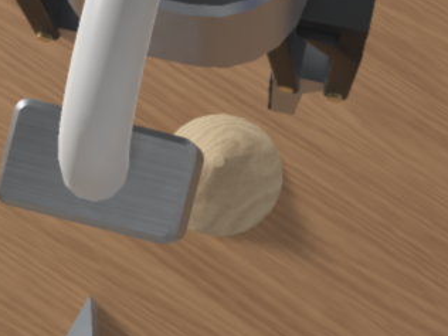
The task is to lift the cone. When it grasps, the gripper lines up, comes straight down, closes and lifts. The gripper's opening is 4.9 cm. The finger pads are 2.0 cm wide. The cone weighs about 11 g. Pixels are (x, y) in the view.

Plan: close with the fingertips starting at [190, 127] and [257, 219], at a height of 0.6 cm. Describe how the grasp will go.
It slips out of the fingers as they lift.
